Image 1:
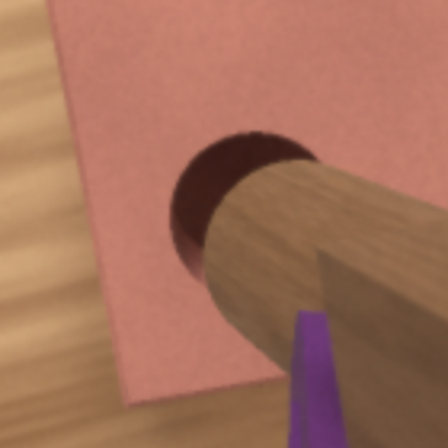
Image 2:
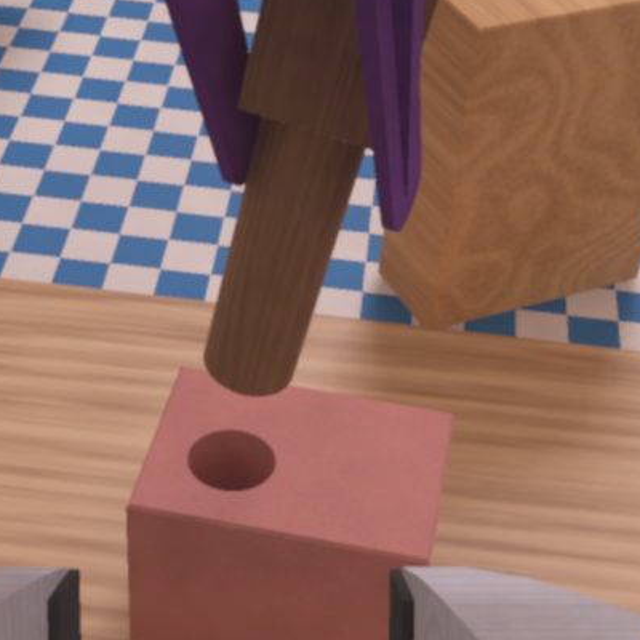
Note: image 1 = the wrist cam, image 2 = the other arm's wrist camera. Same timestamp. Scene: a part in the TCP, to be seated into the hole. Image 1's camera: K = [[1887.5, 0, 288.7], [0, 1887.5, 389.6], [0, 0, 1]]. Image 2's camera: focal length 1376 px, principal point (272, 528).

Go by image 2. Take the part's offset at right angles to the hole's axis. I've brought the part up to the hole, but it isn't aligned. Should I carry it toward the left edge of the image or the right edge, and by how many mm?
The left edge, 2.2 mm
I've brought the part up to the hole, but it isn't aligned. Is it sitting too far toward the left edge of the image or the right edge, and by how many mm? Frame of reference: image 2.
The right edge, 2.2 mm
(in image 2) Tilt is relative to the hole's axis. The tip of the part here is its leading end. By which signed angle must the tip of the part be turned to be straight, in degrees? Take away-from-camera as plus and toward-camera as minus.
-3°
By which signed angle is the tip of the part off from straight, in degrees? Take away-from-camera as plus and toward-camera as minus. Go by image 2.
+3°
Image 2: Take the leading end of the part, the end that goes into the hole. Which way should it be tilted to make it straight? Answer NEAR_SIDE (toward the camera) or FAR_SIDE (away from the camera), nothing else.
NEAR_SIDE
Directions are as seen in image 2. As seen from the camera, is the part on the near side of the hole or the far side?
near
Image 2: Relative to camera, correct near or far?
Far
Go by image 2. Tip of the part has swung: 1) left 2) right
1
